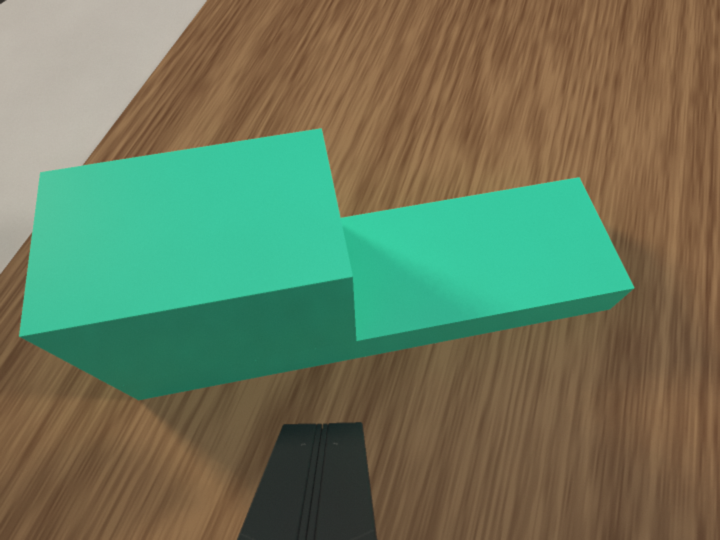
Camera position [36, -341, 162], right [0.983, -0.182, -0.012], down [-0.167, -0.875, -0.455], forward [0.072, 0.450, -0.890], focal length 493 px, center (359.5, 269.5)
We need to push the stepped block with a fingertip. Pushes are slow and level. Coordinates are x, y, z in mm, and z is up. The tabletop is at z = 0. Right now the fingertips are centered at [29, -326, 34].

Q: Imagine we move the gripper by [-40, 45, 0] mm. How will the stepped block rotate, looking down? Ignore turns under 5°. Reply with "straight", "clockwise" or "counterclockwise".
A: clockwise

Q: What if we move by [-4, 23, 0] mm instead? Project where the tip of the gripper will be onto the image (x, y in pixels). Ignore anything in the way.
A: [295, 371]

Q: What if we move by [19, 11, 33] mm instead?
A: [399, 364]

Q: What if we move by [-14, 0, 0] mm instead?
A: [266, 471]

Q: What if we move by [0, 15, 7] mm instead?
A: [312, 391]

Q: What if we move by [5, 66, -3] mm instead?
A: [310, 233]

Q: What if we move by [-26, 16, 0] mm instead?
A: [212, 413]
